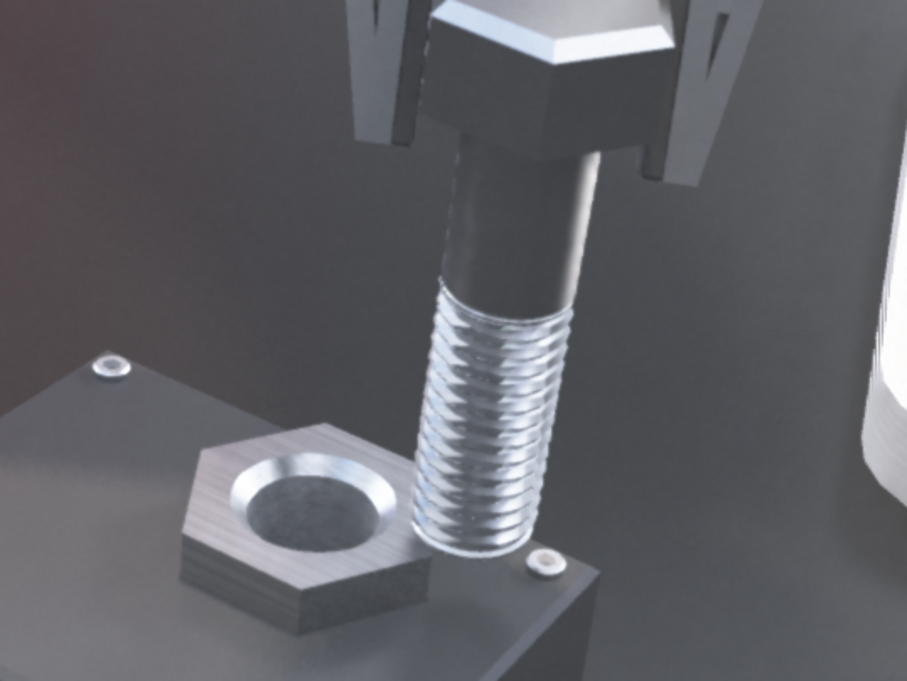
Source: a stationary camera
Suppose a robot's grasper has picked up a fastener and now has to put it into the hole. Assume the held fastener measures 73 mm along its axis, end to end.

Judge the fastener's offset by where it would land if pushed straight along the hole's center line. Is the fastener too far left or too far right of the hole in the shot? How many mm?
Right, 19.8 mm
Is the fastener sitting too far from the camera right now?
No
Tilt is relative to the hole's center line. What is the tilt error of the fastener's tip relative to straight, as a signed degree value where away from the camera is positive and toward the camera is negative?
+3°
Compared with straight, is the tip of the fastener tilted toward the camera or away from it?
The tip is tilted 3° away from the camera.
